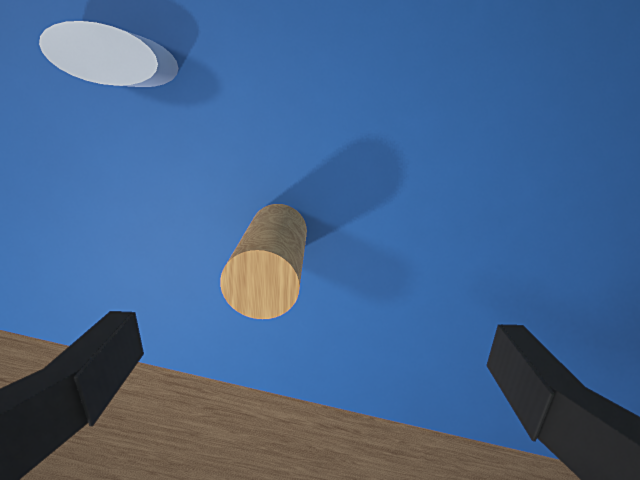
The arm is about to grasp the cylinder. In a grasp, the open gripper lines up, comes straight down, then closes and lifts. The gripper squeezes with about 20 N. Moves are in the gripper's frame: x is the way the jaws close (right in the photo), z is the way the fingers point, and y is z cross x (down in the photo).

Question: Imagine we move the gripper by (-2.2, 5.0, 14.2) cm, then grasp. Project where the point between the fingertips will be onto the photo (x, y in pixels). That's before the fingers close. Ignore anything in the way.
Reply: (289, 268)

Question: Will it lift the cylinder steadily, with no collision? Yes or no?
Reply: Yes
